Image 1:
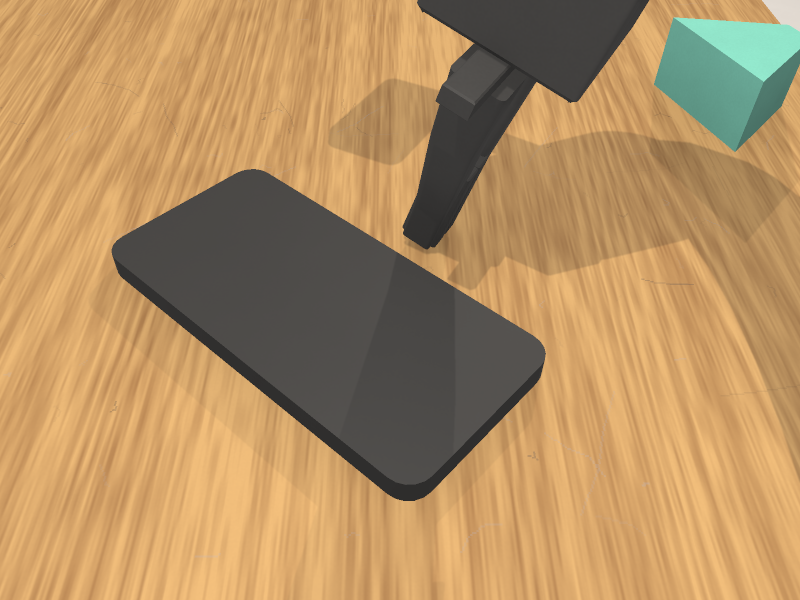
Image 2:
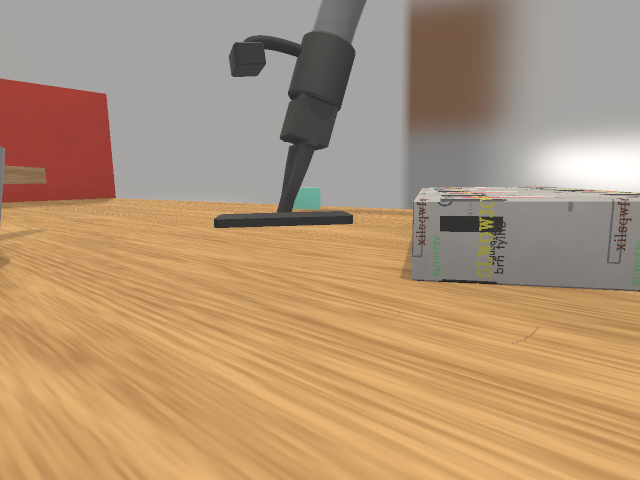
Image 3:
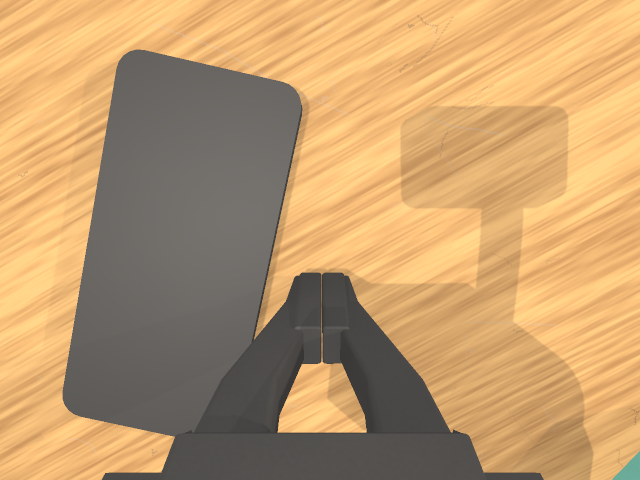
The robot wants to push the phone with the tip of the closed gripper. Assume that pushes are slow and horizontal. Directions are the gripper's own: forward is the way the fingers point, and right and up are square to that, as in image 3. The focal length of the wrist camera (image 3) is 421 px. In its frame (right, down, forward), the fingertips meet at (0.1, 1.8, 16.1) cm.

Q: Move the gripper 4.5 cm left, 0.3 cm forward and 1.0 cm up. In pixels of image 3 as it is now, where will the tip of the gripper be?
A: (204, 262)

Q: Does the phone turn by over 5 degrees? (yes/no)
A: no

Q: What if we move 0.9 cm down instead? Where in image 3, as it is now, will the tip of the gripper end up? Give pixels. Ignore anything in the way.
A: (321, 309)

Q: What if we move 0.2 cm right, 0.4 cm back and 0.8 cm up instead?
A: (326, 274)
